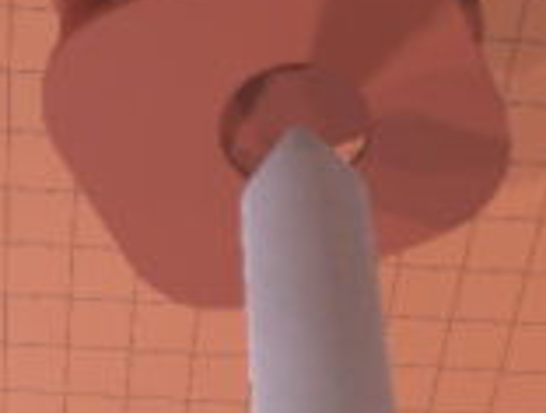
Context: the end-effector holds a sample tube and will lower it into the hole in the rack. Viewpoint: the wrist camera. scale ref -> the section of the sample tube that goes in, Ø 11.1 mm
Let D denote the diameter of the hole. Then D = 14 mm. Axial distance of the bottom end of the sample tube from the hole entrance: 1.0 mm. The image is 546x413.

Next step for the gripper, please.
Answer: It's lined up and straight, so push it straight in.

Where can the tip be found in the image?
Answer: [299, 139]

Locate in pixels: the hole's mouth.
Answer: [295, 129]

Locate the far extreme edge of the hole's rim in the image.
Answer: [301, 192]

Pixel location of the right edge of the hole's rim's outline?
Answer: [372, 121]

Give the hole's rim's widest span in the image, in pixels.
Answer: 153

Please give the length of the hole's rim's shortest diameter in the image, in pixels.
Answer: 128

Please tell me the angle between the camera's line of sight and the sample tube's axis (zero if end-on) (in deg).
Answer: 34

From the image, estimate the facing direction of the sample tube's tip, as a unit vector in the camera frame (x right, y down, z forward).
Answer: [-0.01, -0.72, 0.70]

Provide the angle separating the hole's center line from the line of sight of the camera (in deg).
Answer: 34

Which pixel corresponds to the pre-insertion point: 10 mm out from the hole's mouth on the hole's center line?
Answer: [301, 194]

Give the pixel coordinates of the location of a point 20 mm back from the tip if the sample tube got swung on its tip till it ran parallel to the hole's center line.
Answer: [312, 276]

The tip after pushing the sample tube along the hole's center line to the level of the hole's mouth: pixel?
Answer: [298, 132]

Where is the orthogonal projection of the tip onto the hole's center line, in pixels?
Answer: [296, 136]

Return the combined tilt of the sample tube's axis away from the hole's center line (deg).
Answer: 0
